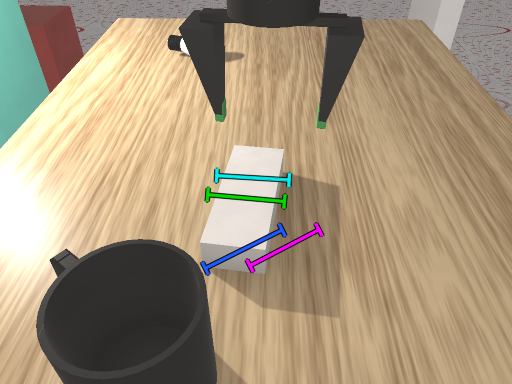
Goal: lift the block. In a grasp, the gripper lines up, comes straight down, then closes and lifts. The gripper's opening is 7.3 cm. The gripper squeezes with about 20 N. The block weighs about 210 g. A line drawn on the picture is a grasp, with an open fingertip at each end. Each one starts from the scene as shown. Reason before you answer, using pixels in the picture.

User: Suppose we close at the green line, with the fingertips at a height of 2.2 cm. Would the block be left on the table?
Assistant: Open fingertips: [207, 194] and [284, 201]
Way in: clear.
The fingers overlap it by 0.8 cm from their tips.
Width at the pads: 5.3 cm
Once gripped, the pads press on it head-on.
Weight: about 210 g
Center of mass: [247, 201], 0.3 cm horizontally from the middle of where it's gripped
The pads can hold that.
Answer: No.

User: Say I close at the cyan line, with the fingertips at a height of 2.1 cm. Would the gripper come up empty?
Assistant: Open fingertips: [216, 175] and [289, 179]
Way in: clear.
The fingers overlap it by 0.9 cm from their tips.
Width at the pads: 5.3 cm
Once gripped, the pads press on it head-on.
Weight: about 210 g
Center of mass: [247, 201], 3.0 cm horizontally from the middle of where it's gripped
The pads can hold that.
Answer: No
